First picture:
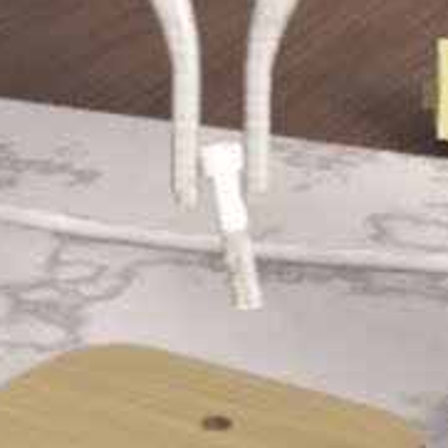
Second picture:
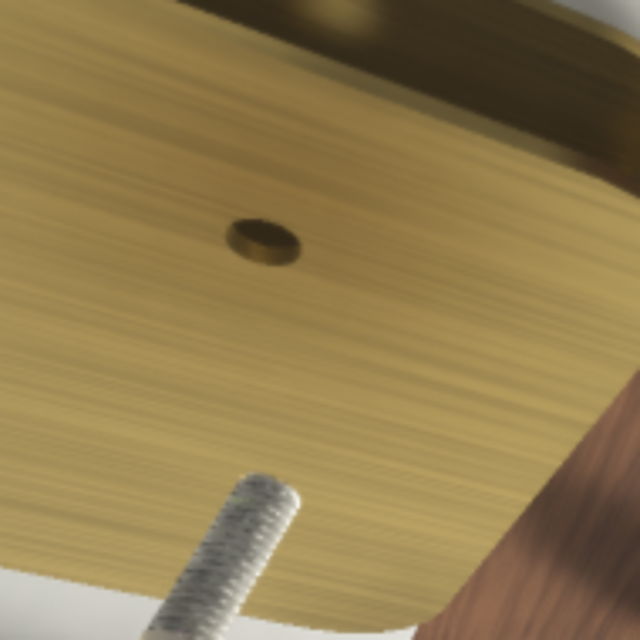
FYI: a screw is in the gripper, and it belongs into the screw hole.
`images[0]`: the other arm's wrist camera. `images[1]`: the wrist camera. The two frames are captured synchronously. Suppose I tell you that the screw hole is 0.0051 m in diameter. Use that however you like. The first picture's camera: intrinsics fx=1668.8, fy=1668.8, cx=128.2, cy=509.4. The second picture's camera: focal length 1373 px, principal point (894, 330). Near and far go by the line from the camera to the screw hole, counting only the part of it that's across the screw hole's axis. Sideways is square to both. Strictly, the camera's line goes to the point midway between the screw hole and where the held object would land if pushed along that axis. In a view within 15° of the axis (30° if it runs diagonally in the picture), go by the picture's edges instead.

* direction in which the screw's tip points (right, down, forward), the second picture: [0.18, -0.72, 0.67]
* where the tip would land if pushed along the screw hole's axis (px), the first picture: (247, 428)
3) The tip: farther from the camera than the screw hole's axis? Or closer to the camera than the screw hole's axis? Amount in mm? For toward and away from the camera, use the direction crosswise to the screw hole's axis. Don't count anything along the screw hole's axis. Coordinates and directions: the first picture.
closer, 2 mm
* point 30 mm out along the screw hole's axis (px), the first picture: (215, 226)
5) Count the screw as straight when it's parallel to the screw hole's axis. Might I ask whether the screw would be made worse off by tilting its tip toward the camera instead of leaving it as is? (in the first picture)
Yes
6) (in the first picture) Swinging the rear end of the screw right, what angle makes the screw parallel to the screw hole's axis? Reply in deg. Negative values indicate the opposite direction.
11
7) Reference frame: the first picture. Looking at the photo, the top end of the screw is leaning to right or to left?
left
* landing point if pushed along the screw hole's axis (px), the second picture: (337, 255)
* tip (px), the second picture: (270, 491)
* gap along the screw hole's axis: 19 mm
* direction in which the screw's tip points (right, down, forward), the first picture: [0.21, 0.91, 0.35]
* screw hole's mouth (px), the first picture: (215, 423)
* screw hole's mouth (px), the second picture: (263, 242)
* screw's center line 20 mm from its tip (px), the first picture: (220, 162)
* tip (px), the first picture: (248, 304)
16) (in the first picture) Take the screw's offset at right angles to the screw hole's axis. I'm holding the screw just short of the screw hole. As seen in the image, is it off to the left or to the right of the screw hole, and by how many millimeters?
To the right, 5 mm
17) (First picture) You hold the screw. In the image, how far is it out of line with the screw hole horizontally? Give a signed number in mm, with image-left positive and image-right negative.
-5 mm
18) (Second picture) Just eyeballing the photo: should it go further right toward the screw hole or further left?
It should go further left.
